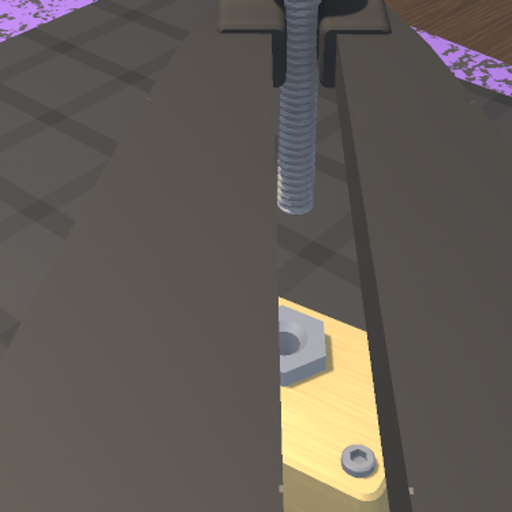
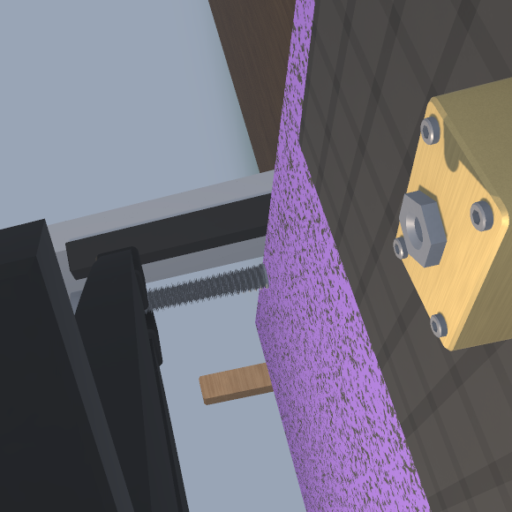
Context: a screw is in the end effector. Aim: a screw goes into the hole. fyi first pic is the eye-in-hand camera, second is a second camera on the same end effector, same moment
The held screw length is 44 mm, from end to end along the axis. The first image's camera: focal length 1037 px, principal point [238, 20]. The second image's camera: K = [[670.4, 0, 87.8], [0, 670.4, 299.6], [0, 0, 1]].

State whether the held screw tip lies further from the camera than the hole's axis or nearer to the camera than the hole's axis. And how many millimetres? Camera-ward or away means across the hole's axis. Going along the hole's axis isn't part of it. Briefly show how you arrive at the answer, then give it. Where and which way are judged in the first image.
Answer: The first image: leading end at [295, 204], hole at [283, 337]
The second image: leading end at [266, 275], hole at [414, 230]
Let g be the gap along the axis, d the offset away from the first image's camera, and s the offset to the right in the first image
s ≈ 1.4 mm
In the first image it looks 20.4 mm out along the axis: 0.73 g + 0.68 d = 20.4
In the second image it looks 30.7 mm out along the axis: 0.94 g + 0.29 d - 0.15 s = 30.7
Solving: g = 35.3 mm, d = -7.9 mm
Final answer: nearer, 7.9 mm

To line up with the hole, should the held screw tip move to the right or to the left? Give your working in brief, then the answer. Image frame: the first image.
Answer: Leading end at [295, 204], hole at [283, 337]
Gap along the axis ≈ 35.2 mm
Pushed straight in, it lands at [290, 370]
Its miss has a component of 8.1 px to the right
Scale that way ≈ 5.6 px/mm
Offset = 8.1 / 5.6 = 1.4 mm
Final answer: left

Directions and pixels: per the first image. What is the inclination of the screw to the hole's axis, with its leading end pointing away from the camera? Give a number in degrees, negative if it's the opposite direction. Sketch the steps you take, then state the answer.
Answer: Leading end at [295, 204]
30 mm back along its center line: [300, 36]
If it were straight, that would be at [299, 38]
The difference has a component of 1.6 px further from the camera
At about 3.03 px/mm, that's 1.6 / 3.03 = 0.5 mm
Its tail end leans asin(0.5 / 30) = 1° that way, so its leading end points nearer to the camera
Final answer: -1
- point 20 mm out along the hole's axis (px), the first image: [285, 249]
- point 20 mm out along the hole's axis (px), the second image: [325, 251]
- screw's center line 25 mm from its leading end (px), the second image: [155, 299]
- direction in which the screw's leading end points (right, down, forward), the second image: [0.97, -0.21, -0.14]
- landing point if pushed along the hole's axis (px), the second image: [429, 238]
